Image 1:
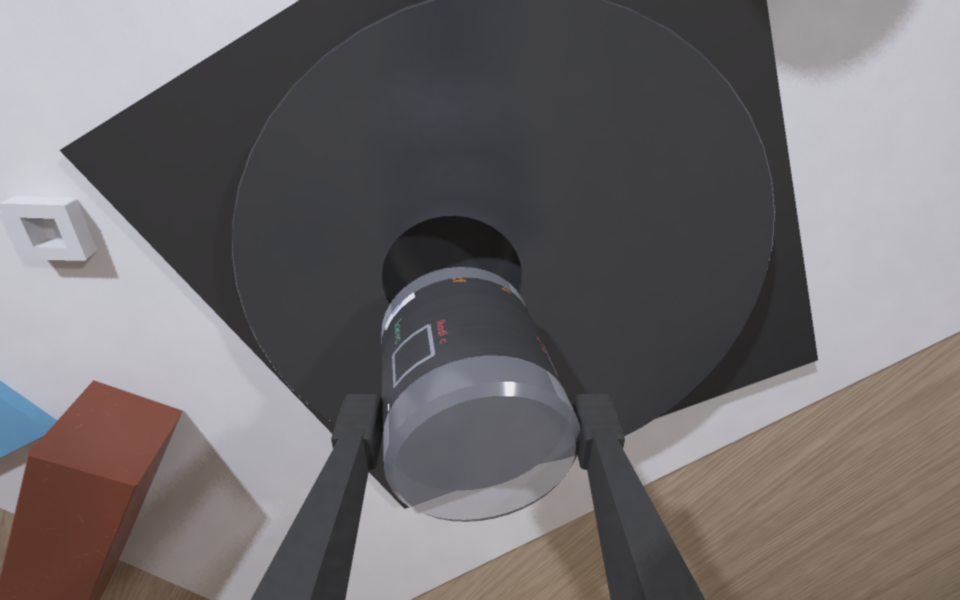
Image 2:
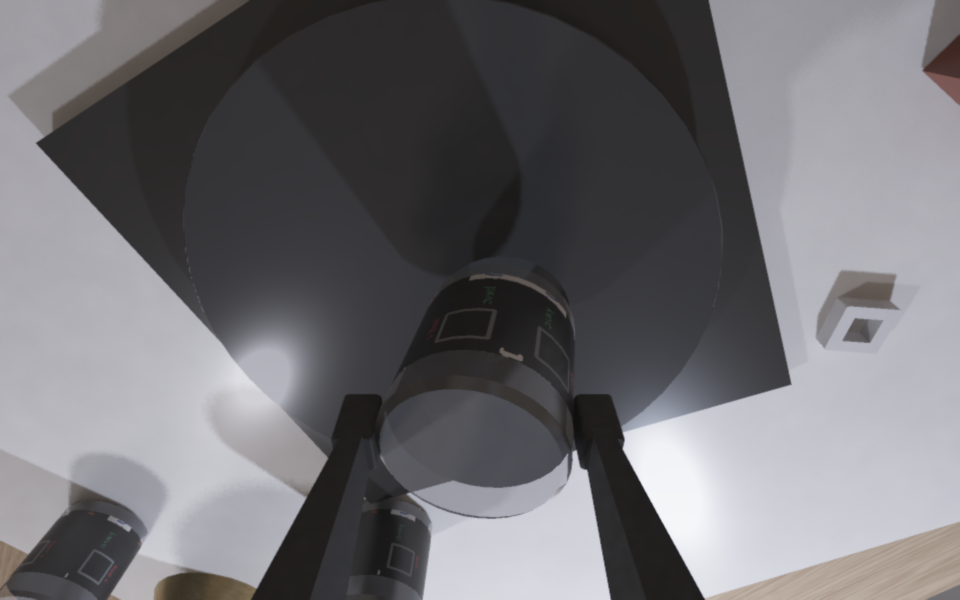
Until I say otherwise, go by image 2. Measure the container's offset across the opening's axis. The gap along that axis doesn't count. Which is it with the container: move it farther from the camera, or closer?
Move it farther from the camera, 7.7 mm.

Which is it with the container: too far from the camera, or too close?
Too close to the camera, 7.7 mm.

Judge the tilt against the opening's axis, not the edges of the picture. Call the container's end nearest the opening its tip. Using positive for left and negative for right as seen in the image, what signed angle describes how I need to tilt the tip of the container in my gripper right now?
7°

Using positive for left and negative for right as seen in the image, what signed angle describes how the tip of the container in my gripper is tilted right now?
-7°
